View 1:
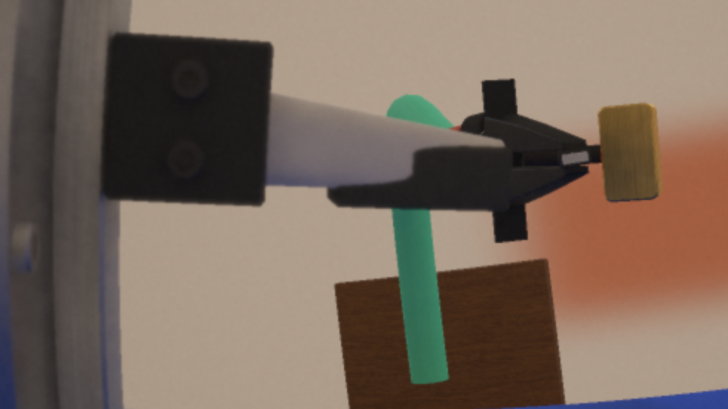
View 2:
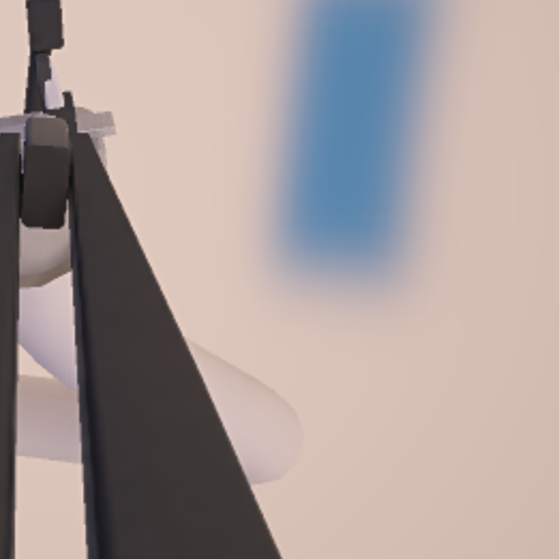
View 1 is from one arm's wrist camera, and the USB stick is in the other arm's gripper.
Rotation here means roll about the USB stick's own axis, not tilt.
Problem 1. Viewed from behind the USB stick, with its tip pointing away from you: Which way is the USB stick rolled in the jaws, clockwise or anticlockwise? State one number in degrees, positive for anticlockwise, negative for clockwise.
-4
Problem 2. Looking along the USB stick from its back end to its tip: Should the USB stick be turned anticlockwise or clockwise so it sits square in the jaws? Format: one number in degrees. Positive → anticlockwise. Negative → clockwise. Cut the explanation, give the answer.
+4
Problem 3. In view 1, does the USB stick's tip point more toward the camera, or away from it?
Toward
